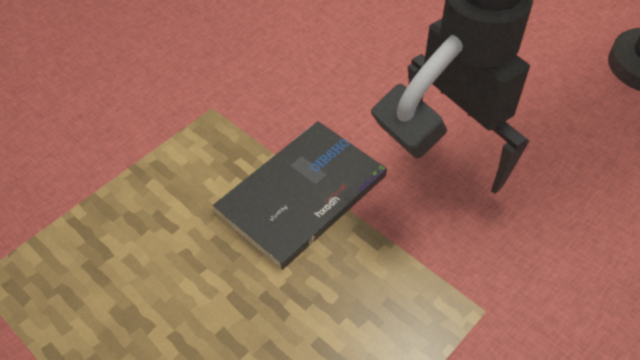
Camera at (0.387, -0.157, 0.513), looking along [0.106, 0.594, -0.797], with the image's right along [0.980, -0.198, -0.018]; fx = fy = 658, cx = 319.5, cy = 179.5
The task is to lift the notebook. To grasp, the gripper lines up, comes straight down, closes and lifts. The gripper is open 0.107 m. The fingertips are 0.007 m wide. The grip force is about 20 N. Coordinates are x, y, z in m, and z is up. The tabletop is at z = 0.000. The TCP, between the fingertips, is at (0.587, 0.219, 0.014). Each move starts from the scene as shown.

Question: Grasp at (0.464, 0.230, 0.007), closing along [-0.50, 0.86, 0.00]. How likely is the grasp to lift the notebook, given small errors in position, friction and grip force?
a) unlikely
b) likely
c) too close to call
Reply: b

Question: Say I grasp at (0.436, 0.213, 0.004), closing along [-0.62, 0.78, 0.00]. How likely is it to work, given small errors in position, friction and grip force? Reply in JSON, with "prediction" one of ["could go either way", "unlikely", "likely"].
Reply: {"prediction": "likely"}

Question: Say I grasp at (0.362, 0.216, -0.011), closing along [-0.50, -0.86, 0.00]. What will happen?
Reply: A finger hits the table on the way in.
